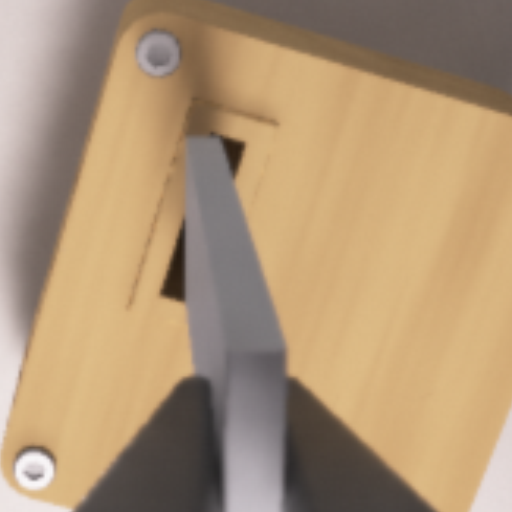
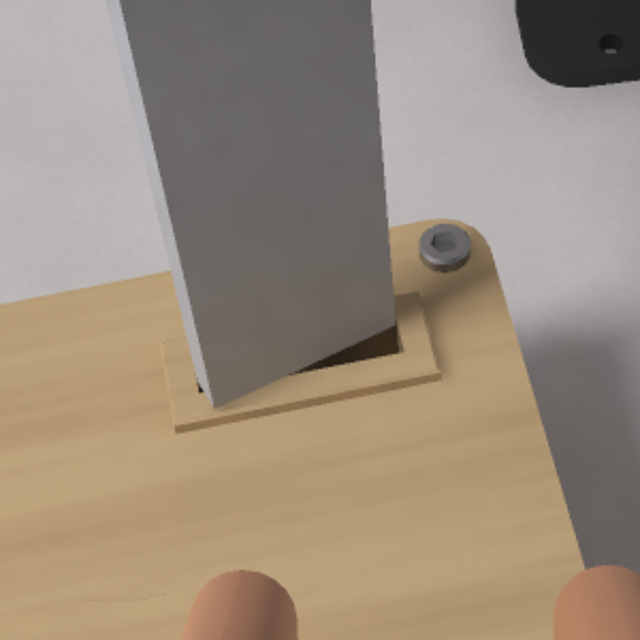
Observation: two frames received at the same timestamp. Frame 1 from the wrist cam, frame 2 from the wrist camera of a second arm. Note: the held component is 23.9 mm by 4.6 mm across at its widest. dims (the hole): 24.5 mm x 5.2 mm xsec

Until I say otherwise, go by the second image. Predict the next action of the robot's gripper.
Turn the held component 17° clockwise, as seen from its back end. Then guide it straight in.
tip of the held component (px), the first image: [202, 221]
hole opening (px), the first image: [202, 220]
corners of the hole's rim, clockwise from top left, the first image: [210, 132], [247, 142], [194, 306], [158, 296]
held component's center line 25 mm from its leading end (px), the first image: [212, 274]
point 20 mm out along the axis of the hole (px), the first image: [209, 262]
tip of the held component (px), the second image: [297, 353]
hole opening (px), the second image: [298, 355]
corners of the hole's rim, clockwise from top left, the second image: [192, 358], [395, 317], [404, 352], [199, 393]
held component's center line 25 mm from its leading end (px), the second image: [275, 211]
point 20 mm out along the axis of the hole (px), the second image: [278, 244]
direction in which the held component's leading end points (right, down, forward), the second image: [0.04, 0.48, 0.88]
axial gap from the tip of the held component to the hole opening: 0.3 mm
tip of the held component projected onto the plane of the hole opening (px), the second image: [297, 355]
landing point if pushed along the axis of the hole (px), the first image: [202, 220]
